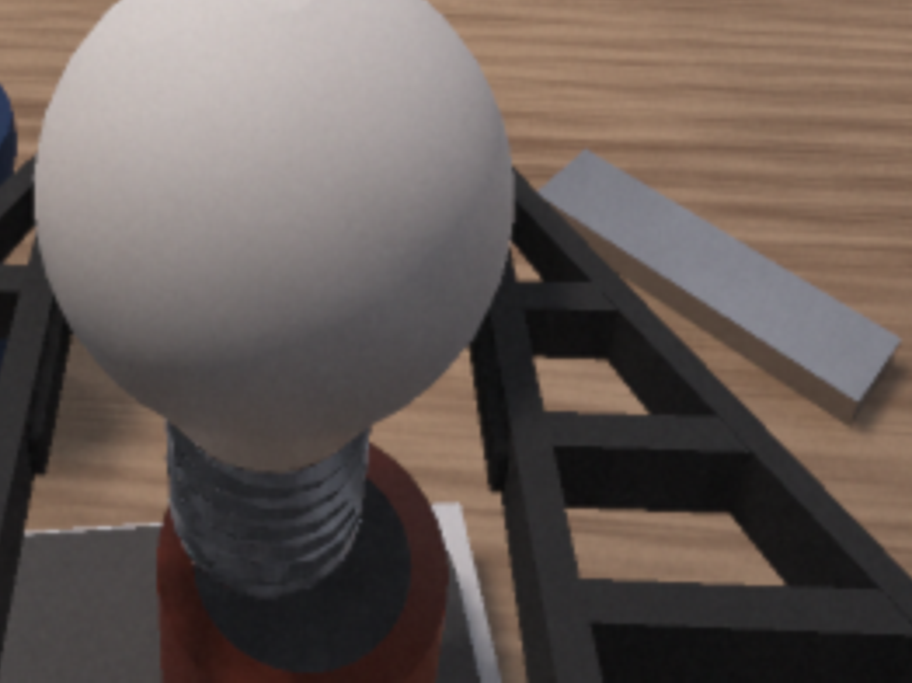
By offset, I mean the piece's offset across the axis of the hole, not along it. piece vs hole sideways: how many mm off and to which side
3.2 mm, left

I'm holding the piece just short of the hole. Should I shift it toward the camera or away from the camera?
I should shift it toward the camera.

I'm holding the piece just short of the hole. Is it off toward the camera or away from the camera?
It's off away from the camera.

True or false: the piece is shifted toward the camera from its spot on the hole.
False
